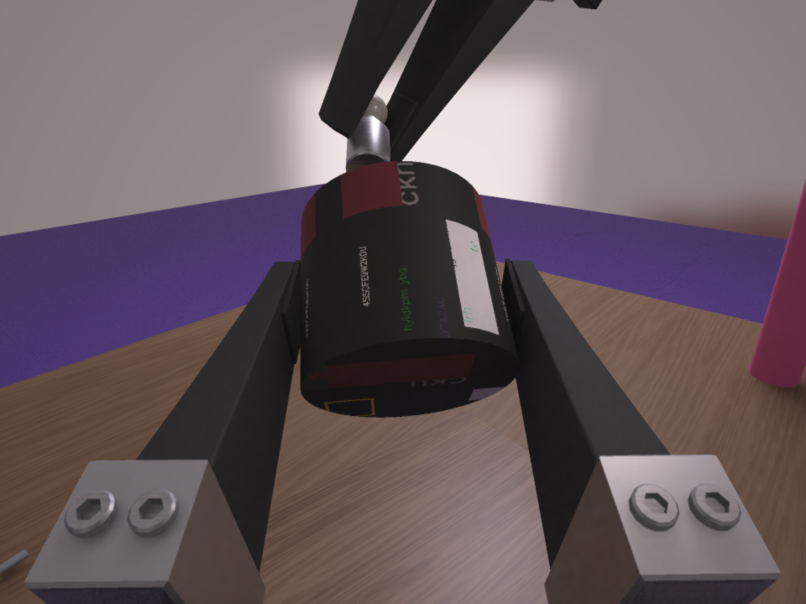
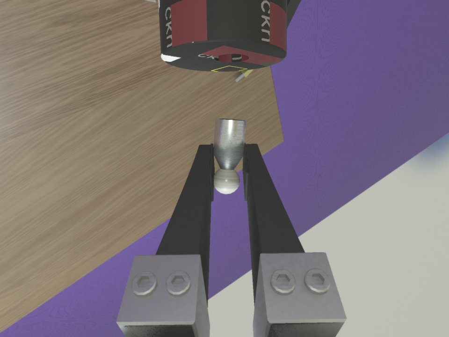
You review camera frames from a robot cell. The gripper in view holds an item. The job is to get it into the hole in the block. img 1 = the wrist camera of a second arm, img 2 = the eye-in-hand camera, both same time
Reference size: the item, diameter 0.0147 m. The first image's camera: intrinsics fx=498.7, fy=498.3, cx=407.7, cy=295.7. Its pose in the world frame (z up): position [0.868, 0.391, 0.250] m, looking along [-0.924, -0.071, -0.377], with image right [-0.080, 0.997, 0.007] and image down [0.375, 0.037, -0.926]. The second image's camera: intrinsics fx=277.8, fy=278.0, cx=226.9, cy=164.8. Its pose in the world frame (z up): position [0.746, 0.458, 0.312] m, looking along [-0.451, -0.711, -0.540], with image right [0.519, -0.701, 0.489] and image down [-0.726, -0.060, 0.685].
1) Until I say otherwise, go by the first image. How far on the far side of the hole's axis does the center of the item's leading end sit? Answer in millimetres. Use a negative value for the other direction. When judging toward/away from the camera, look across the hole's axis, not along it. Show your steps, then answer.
The first image: leading end at (368, 170), hole at (389, 217)
The second image: leading end at (230, 119), hole at (231, 58)
Let g be the gap along the axis, d the offset away from the first image's camera, and s the offset to the right in the first image
s ≈ -5.2 mm
In the first image it looks 16.0 mm out along the axis: 0.78 g - 0.63 d - 0.01 s = 16.0
In the second image it looks 27.0 mm out along the axis: 0.97 g + 0.16 d - 0.16 s = 27.0
Solving: g = 25.9 mm, d = 6.7 mm
So: +6.7
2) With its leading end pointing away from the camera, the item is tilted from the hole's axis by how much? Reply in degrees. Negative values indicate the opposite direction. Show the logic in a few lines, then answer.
Leading end at (368, 170)
30 mm back along its center line: (369, 111)
If it were straight, that would be at (362, 108)
The difference has a component of 3.7 px farther from the camera
At about 2.3 px/mm, that's 3.7 / 2.3 = 1.6 mm
Its back end leans asin(1.6 / 30) = 3° that way, so its leading end points closer to the camera
So: -3
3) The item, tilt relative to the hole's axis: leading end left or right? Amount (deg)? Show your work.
Leading end at (368, 170)
30 mm back along its center line: (369, 111)
If it were straight, that would be at (362, 108)
The difference has a component of 6.0 px right
At about 2.79 px/mm, that's 6.0 / 2.79 = 2.2 mm
Its back end leans asin(2.2 / 30) = 4° that way, so its leading end points left
So: Left, 4°
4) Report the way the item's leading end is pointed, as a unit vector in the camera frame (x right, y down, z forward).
[0.03, 0.84, -0.54]
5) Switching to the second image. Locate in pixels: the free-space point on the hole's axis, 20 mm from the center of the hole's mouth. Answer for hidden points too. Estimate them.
(232, 105)
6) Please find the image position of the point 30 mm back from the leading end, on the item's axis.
(226, 181)
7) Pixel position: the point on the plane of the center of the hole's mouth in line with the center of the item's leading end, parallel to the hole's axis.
(229, 62)
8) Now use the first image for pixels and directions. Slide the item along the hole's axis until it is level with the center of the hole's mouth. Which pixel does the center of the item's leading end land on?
(373, 233)
